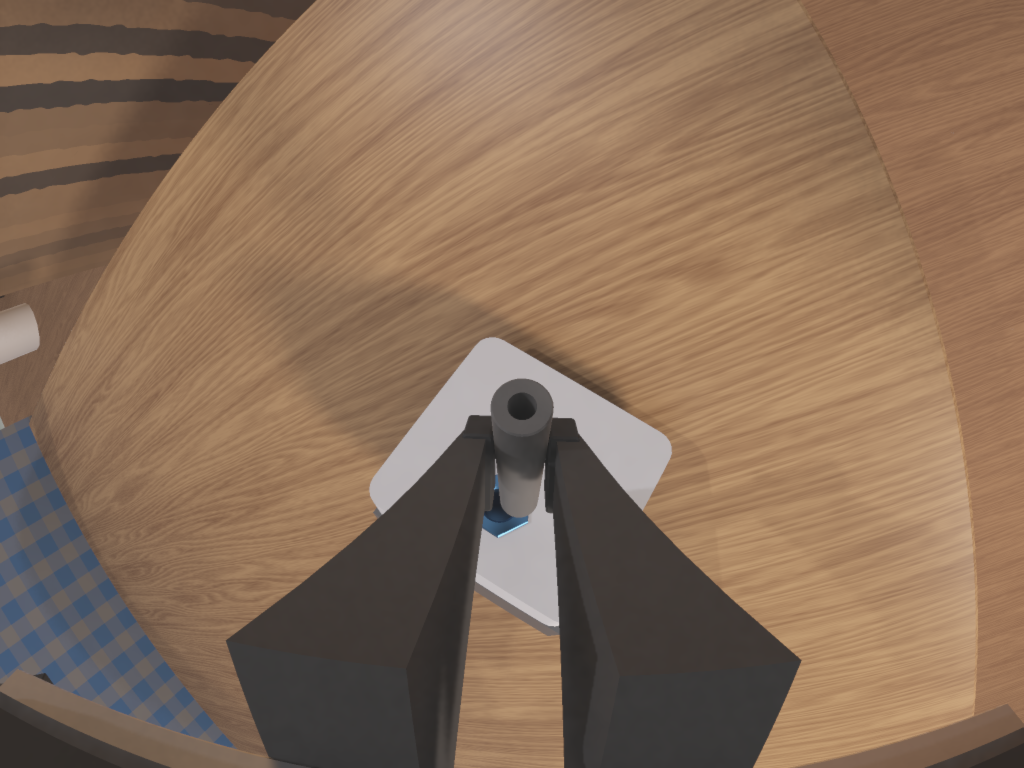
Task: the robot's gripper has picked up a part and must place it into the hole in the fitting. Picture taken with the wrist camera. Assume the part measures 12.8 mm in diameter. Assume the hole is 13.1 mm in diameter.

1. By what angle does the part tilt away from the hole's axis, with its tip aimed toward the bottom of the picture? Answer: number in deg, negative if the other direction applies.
-2
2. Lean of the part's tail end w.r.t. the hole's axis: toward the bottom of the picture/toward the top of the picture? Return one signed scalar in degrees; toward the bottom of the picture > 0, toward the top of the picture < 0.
2
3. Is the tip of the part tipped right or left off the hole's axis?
Right
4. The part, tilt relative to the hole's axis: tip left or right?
Right
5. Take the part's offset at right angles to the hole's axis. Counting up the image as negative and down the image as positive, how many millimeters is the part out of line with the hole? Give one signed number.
+5.2 mm
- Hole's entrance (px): (499, 504)
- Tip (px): (519, 499)
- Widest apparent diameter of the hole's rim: 34 px
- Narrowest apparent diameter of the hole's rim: 32 px
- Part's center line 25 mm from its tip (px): (519, 479)
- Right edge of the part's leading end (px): (538, 499)
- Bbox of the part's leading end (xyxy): [500, 481, 537, 517]
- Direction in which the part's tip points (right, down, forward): [0.00, 0.43, 0.90]
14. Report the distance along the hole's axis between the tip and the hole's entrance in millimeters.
Can't tell exactly from nearly end-on: about 24 to 47 mm. A look from the side would settle it.
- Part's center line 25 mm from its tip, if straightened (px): (525, 477)
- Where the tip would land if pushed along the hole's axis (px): (513, 517)
